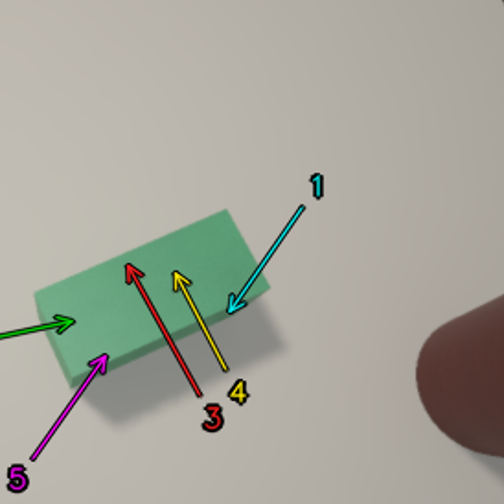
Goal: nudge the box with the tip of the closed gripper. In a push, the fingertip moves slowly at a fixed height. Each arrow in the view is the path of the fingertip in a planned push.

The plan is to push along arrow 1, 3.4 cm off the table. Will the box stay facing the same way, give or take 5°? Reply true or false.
false
